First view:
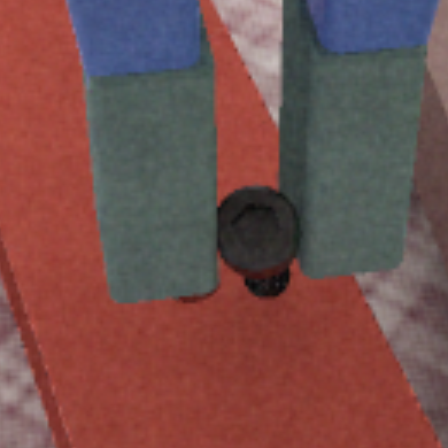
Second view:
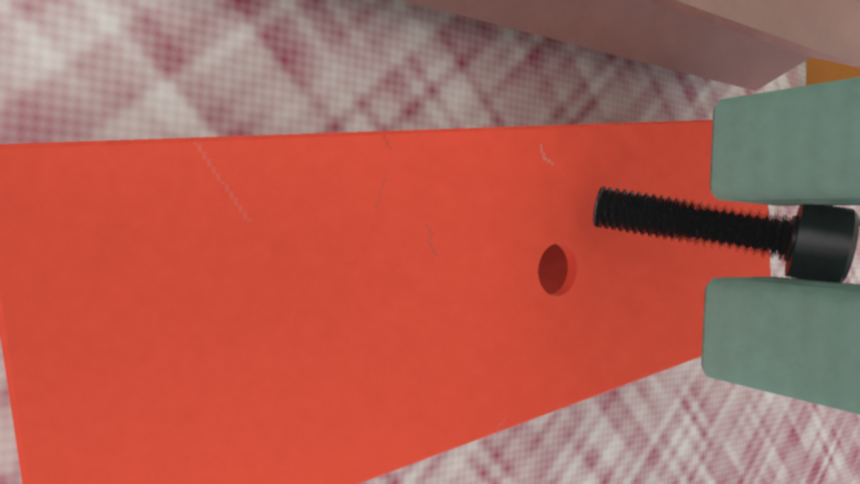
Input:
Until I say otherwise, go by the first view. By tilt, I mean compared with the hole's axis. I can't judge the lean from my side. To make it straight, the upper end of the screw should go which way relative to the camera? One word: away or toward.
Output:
away
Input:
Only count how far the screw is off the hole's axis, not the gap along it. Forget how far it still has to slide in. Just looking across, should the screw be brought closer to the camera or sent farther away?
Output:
farther away
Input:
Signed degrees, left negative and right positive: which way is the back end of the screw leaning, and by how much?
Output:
-3.5°
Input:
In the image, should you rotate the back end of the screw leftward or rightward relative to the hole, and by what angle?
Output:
Rightward, 3.5°
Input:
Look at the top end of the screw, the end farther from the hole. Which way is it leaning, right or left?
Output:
Left
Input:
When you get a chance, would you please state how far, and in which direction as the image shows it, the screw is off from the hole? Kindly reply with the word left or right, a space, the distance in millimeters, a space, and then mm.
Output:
right 8.0 mm
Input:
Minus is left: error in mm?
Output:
8.0 mm
